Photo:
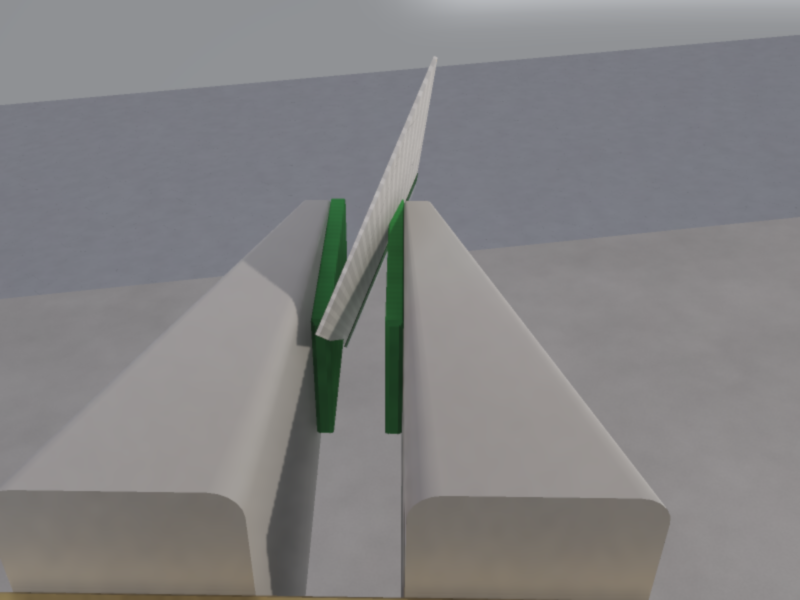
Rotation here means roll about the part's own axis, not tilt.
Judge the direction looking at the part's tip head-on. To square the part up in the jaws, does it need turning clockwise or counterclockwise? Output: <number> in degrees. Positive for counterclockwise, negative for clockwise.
-22

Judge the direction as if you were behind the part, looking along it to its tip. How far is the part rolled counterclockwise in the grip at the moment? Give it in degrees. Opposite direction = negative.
-22

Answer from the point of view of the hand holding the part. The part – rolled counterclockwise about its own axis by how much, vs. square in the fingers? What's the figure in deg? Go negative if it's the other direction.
-22

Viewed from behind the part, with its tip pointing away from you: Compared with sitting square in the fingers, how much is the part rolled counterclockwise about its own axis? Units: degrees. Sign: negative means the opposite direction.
-22
